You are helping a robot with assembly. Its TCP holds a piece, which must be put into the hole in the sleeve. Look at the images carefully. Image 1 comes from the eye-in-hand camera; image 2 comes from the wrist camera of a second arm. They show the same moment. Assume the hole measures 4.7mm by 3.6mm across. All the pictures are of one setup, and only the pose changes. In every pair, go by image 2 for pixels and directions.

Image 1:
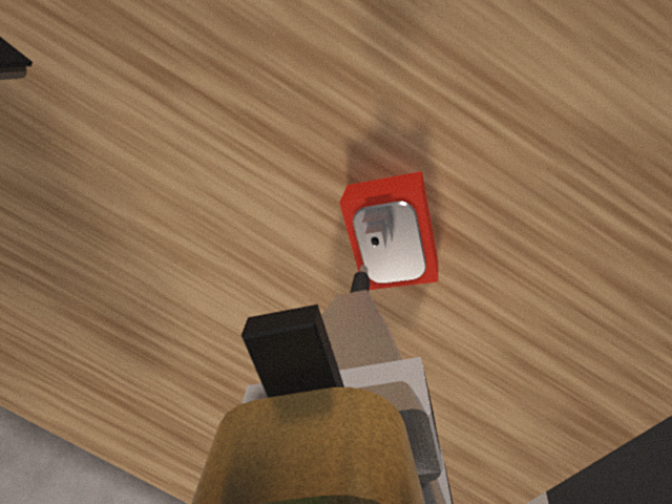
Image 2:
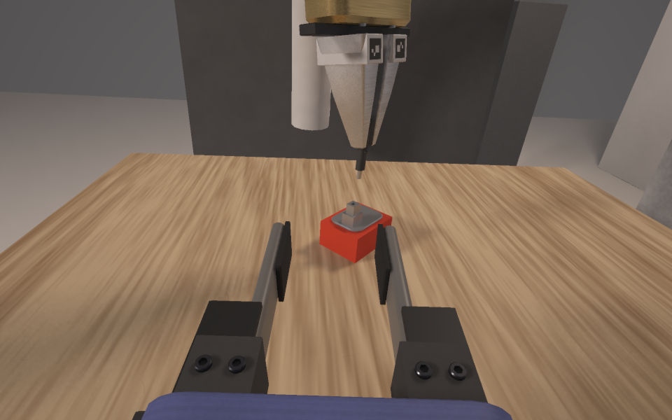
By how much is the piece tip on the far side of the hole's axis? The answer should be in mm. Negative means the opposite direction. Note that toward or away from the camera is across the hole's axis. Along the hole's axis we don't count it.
-0.8
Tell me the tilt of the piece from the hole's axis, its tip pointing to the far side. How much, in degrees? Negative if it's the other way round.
-2
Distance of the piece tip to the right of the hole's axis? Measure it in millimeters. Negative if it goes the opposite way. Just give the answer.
2.0
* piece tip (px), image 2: (358, 178)
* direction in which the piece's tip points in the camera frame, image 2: [-0.09, 0.90, 0.42]

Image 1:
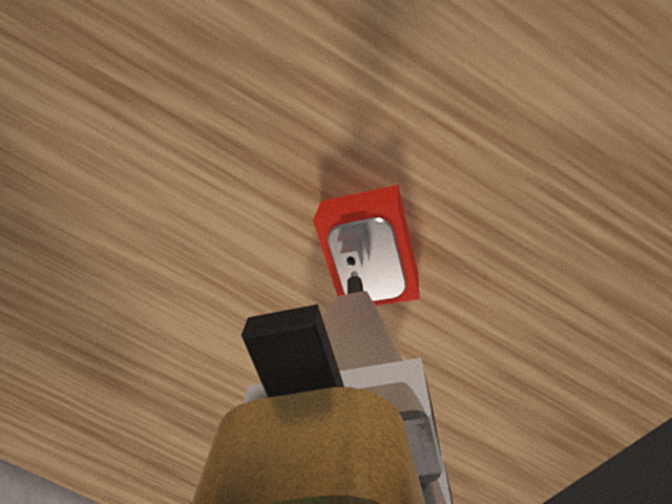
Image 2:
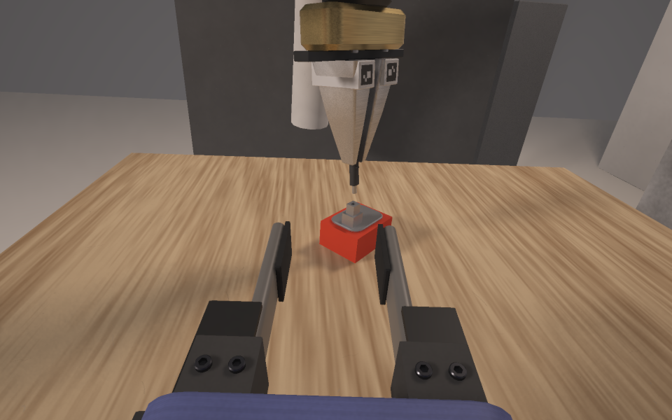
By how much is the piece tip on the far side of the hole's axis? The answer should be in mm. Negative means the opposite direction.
3.0
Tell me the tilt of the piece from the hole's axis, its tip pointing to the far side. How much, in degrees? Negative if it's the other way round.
-4
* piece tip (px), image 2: (354, 193)
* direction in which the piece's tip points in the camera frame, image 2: [0.04, 0.92, 0.39]

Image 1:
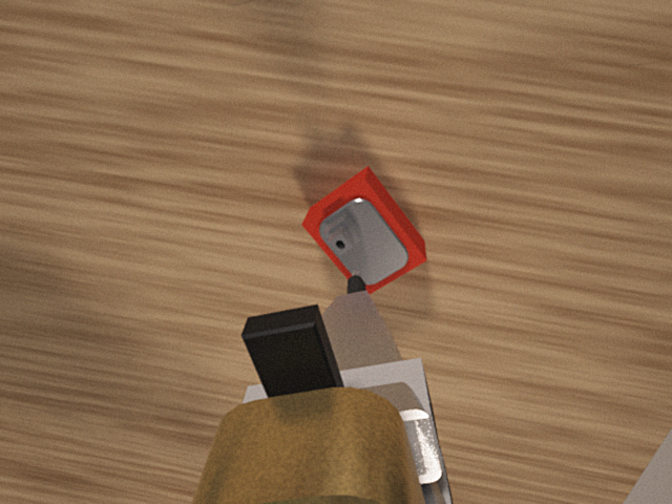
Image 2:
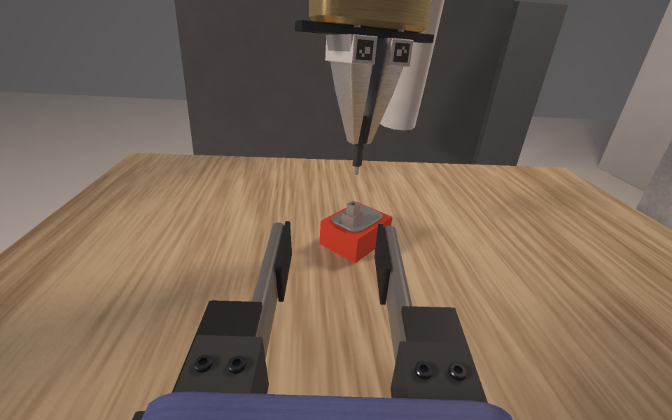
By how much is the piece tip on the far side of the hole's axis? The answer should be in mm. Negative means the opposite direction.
9.6
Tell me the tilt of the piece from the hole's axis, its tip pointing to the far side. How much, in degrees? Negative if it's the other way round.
-4
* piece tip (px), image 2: (356, 174)
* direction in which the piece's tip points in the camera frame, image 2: [-0.06, 0.92, 0.39]

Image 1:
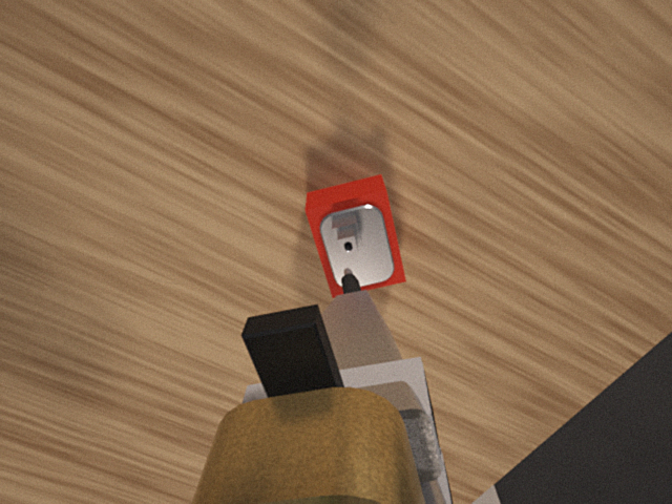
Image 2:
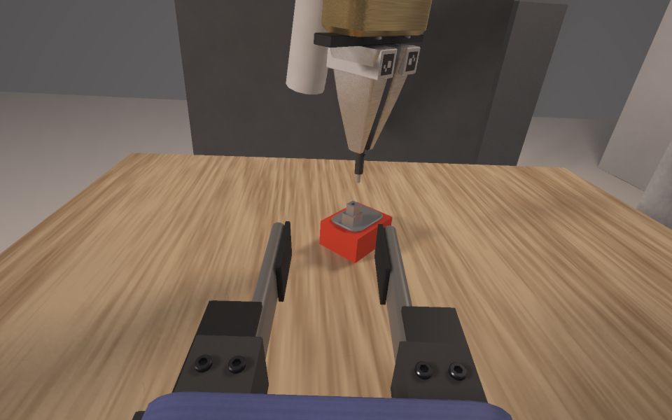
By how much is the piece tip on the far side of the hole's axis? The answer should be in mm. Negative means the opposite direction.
0.5
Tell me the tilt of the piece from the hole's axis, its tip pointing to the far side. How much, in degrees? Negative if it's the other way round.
-3
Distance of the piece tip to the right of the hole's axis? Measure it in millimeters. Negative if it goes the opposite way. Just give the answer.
1.9
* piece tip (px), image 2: (358, 182)
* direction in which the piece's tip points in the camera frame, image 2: [-0.03, 0.92, 0.40]
